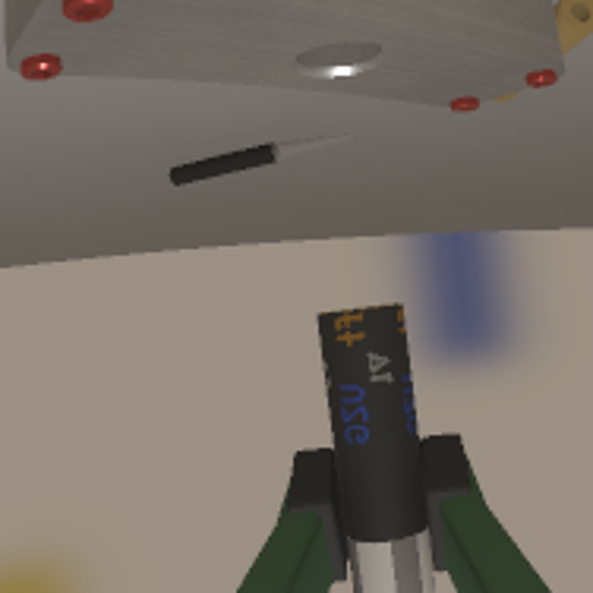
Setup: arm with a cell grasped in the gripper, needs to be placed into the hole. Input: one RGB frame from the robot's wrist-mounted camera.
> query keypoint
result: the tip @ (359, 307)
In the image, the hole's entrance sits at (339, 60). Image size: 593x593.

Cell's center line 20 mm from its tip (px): (374, 427)
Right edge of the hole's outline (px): (383, 55)
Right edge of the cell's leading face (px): (402, 302)
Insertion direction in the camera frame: [-0.12, -0.99, -0.09]
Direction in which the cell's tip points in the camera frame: [-0.12, -0.99, -0.09]
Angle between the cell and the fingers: 67 degrees
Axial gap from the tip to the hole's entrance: 42 mm
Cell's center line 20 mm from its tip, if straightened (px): (374, 427)
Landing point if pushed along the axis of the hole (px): (328, 62)
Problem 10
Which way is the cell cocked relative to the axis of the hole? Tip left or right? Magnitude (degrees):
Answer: 0 degrees
